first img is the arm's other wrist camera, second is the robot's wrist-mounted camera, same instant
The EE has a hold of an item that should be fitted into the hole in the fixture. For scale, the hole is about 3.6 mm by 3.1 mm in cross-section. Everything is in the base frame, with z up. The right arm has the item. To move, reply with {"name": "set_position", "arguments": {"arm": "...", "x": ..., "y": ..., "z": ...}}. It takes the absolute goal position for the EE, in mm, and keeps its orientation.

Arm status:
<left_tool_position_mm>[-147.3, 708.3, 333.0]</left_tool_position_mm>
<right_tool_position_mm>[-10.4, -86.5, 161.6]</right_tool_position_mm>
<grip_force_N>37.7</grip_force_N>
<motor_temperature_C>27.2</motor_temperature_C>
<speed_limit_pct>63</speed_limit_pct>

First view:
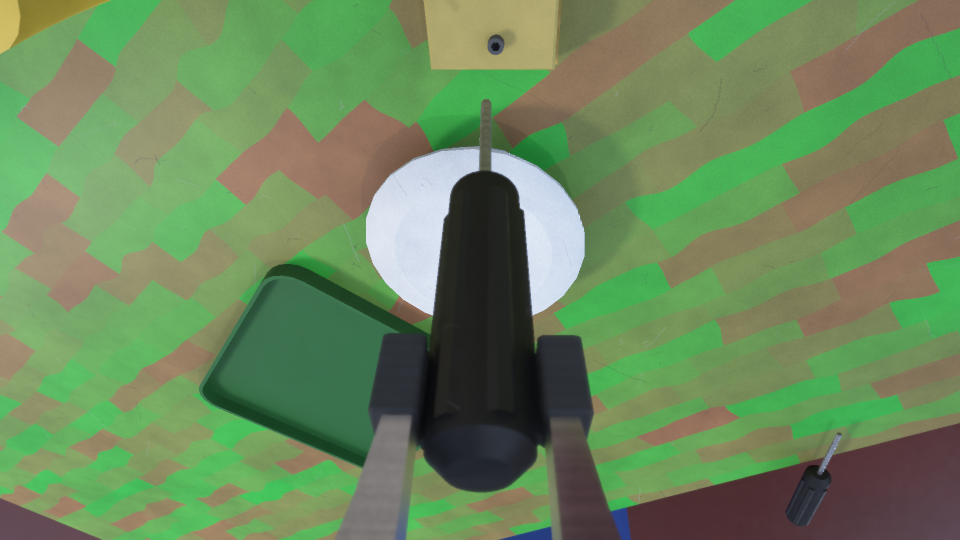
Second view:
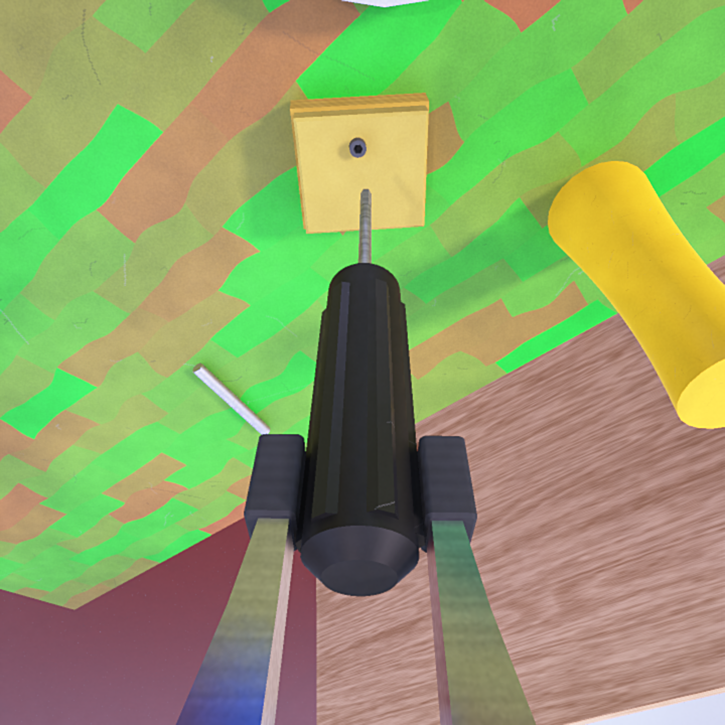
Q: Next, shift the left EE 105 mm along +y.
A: {"name": "set_position", "arguments": {"arm": "left", "x": -147.3, "y": 813.3, "z": 333.0}}
